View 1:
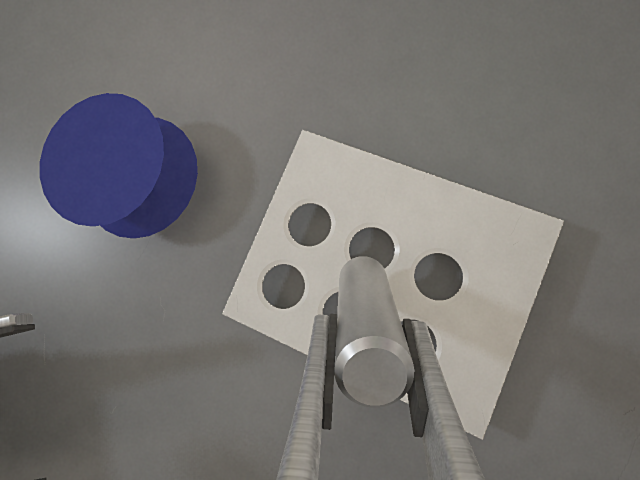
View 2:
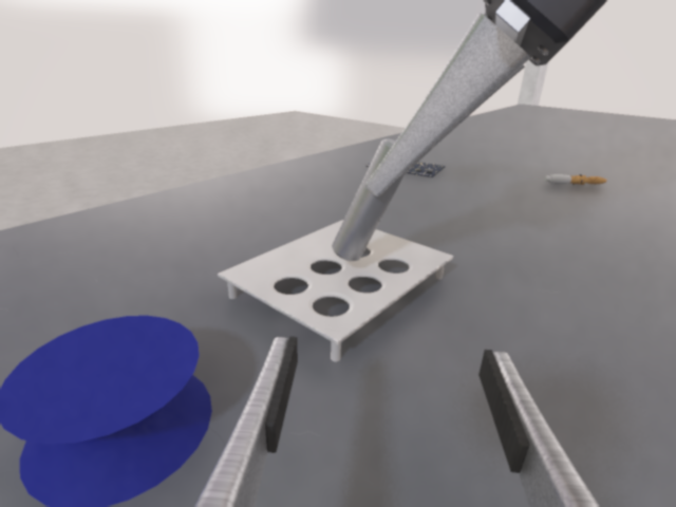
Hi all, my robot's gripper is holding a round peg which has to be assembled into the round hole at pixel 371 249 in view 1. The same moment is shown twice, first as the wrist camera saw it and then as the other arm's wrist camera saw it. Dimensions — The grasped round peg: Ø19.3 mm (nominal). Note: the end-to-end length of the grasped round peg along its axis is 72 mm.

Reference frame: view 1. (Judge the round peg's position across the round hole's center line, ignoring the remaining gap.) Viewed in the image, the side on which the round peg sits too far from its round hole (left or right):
Left
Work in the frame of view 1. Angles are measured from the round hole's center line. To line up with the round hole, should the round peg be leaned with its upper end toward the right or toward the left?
Its upper end should be leaned toward the left.
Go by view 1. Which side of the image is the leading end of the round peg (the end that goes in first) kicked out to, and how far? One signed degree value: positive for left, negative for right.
5°
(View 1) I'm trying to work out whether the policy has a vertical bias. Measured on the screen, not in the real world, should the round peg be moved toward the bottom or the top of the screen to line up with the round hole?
Top
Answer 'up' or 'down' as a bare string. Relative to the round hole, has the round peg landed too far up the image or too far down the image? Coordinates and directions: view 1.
down
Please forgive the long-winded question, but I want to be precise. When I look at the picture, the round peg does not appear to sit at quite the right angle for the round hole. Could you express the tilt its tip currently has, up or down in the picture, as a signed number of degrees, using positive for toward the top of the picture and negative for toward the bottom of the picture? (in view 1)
+21°
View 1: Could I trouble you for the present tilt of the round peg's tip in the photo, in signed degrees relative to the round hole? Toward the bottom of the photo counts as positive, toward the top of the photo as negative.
-21°
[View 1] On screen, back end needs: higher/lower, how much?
Higher, 21°
